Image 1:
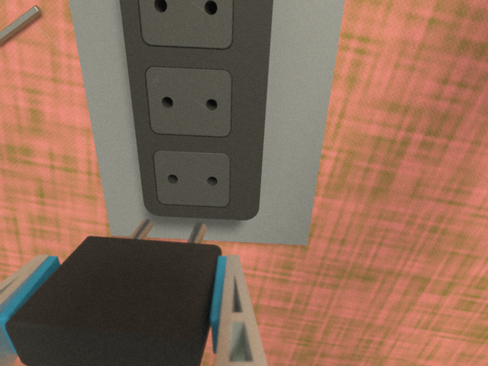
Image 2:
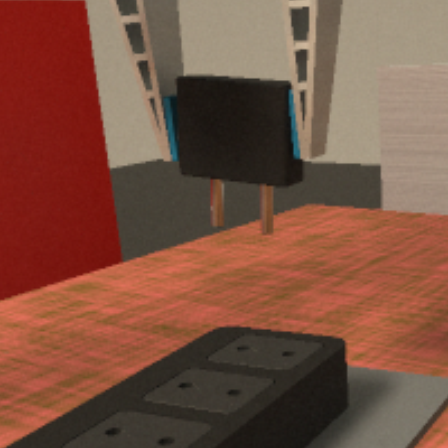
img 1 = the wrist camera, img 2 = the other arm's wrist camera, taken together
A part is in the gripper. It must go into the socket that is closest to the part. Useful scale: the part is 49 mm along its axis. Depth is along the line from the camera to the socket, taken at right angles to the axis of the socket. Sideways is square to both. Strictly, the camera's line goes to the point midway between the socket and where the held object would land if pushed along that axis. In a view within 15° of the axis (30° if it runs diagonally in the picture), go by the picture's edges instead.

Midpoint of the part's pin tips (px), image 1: (174, 225)
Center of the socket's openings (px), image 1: (192, 180)
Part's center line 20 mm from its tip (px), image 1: (152, 263)
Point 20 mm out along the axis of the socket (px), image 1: (184, 200)
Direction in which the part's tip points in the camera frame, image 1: [0.11, -0.44, 0.89]
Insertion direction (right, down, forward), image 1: [0.02, -0.45, 0.89]
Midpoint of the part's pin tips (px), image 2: (242, 229)
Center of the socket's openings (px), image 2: (265, 351)
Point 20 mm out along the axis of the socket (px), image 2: (261, 298)
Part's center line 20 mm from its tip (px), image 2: (241, 171)
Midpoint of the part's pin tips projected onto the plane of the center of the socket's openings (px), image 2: (253, 355)
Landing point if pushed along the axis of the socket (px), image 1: (196, 170)
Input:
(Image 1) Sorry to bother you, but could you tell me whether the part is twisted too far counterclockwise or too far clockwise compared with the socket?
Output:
Counterclockwise
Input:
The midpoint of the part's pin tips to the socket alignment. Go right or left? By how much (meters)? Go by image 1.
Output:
0.0001 m left
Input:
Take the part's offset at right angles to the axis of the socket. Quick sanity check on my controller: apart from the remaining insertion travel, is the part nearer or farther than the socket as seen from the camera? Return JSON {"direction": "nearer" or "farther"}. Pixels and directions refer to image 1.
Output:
{"direction": "nearer"}
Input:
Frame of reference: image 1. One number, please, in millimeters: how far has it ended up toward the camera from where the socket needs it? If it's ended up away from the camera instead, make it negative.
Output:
+5.4 mm
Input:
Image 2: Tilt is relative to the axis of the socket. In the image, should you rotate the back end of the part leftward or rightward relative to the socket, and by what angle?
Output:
Leftward, 4.3°
